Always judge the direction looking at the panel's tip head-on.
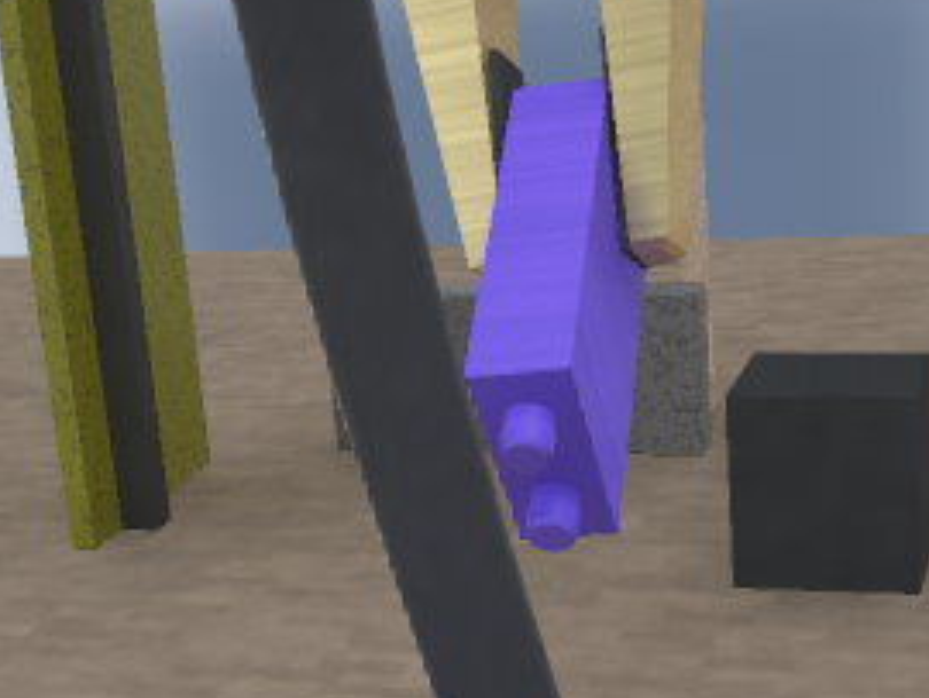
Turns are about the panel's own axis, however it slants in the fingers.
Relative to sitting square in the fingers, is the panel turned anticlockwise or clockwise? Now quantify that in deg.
clockwise, 4°
